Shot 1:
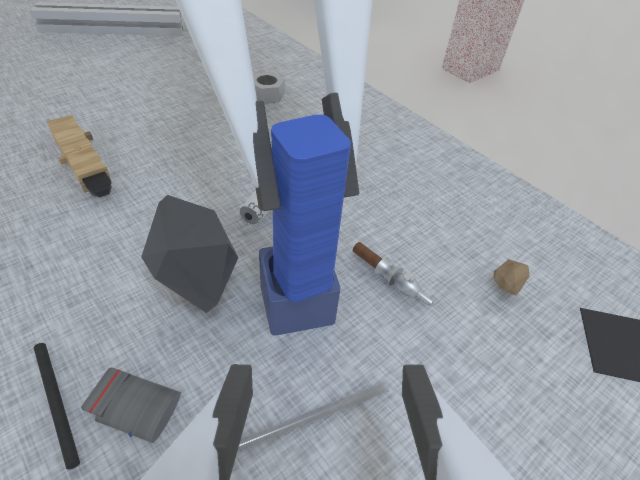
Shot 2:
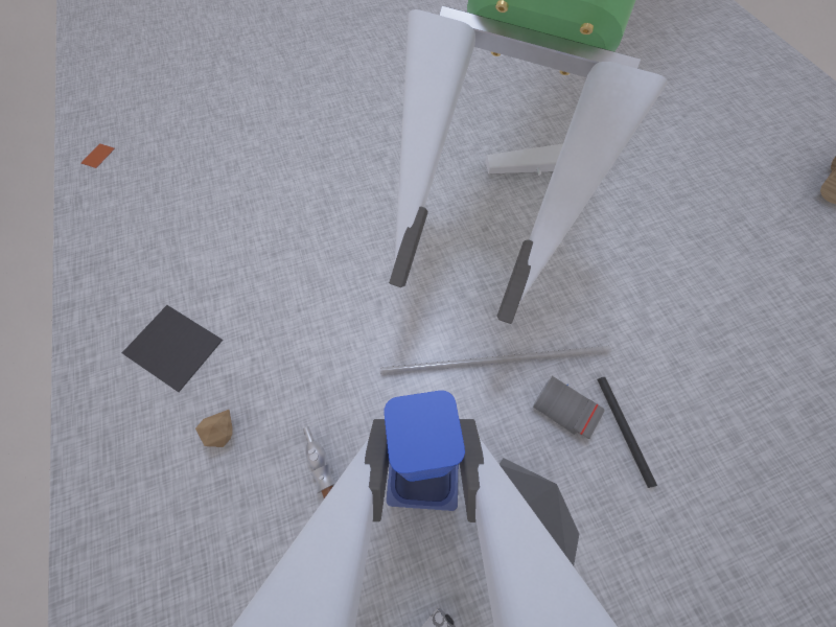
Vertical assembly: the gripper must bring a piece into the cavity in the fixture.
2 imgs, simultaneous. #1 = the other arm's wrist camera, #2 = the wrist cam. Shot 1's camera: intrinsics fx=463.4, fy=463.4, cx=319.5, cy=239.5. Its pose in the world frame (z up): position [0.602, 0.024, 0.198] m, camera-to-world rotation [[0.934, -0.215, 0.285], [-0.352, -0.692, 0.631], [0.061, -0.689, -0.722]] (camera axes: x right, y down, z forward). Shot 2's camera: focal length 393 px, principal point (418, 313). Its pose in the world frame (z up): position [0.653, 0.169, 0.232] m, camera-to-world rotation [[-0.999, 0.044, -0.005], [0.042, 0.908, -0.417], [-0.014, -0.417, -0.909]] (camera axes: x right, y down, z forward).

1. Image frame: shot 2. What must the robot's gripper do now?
Roll the piece 12 degrees clockwise, as seen from its rear end. Shift the piece 7.3 mm down in the image. Then slide it straight in.
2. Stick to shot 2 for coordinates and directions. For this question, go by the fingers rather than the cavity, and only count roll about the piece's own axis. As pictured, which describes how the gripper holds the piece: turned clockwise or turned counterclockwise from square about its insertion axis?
It's held turned counterclockwise from square.
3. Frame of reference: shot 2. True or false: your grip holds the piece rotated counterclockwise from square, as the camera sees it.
True
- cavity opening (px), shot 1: (298, 268)
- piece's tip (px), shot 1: (302, 278)
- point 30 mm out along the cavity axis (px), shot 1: (300, 223)
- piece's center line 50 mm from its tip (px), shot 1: (307, 197)
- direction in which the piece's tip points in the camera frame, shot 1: [-0.06, 0.69, 0.72]
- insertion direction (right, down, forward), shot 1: [-0.06, 0.69, 0.72]
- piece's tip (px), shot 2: (423, 453)
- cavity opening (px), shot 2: (423, 469)
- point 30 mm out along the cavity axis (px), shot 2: (423, 465)
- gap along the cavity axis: 0.9 mm
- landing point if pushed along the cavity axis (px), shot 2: (423, 454)
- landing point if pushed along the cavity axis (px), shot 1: (302, 280)
